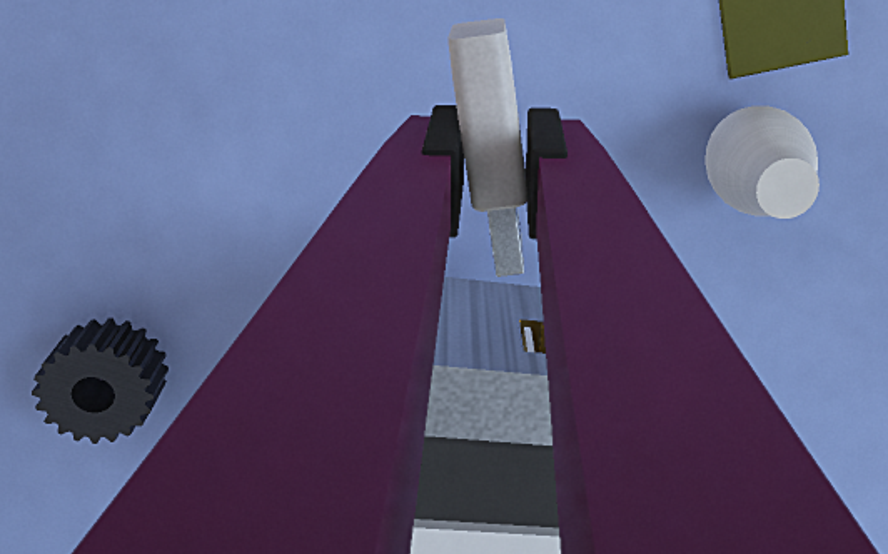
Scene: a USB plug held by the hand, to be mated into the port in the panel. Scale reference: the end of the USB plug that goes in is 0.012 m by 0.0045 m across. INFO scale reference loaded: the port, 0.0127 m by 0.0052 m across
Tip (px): (510, 261)
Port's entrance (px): (534, 336)
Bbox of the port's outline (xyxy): [519, 319, 550, 354]
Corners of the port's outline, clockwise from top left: (519, 319), (544, 321), (550, 354), (523, 351)
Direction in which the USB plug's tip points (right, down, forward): [0.11, 0.96, 0.26]
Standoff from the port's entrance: 25 mm
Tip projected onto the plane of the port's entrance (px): (486, 395)
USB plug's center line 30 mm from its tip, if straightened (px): (541, 85)
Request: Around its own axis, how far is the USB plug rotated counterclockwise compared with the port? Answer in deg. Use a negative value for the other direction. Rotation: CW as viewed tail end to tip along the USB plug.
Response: -3
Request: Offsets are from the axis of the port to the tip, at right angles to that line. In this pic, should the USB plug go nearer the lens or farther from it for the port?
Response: Farther
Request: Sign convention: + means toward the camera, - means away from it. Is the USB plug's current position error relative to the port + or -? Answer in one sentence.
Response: The error is +.
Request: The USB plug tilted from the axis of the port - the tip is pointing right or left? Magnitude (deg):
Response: Right, 17 degrees
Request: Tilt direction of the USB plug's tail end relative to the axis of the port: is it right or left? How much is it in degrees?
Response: Left, 17 degrees
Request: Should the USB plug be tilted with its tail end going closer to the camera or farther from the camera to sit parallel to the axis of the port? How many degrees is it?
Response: Closer, 1 degree
